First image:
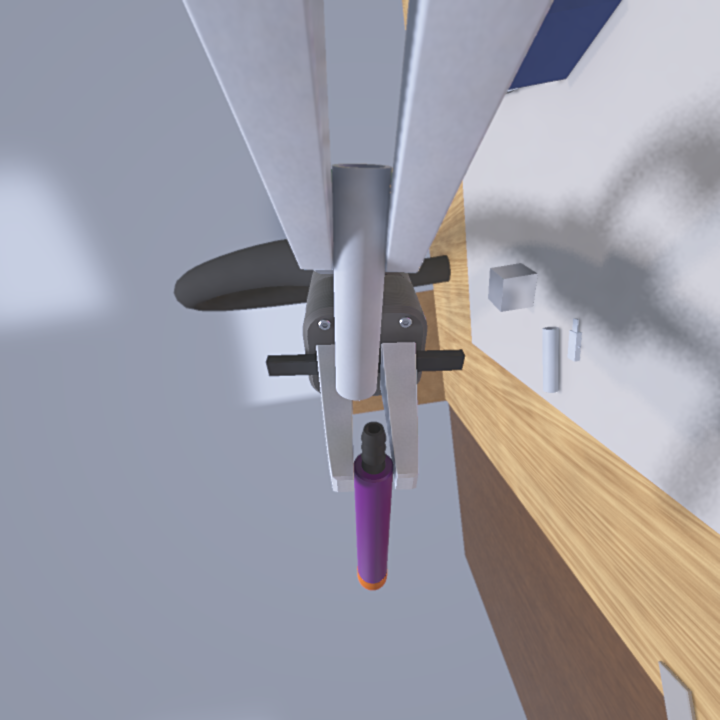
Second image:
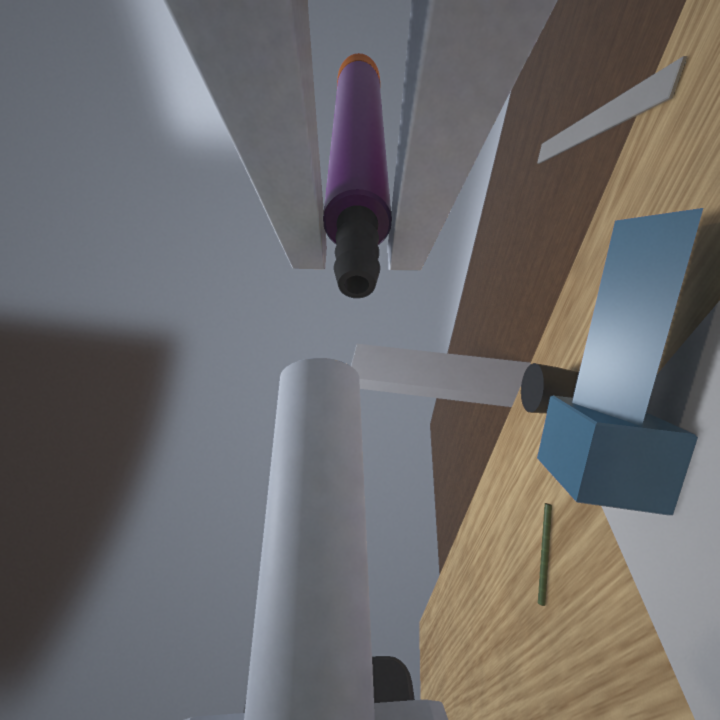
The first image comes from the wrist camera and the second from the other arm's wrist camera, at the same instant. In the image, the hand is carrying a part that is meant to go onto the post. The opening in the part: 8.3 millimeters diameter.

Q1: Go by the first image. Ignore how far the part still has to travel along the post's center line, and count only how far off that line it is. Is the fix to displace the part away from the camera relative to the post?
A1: Yes
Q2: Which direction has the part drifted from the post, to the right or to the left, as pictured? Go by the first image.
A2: It has drifted to the left.
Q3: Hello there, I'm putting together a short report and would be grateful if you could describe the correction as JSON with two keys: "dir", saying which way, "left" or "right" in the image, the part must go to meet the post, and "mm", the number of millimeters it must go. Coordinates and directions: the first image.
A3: {"dir": "right", "mm": 5}
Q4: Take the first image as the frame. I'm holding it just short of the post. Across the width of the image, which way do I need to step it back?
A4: To the right.
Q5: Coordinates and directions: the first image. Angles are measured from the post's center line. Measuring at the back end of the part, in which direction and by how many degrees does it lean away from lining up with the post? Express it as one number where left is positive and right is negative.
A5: -2°
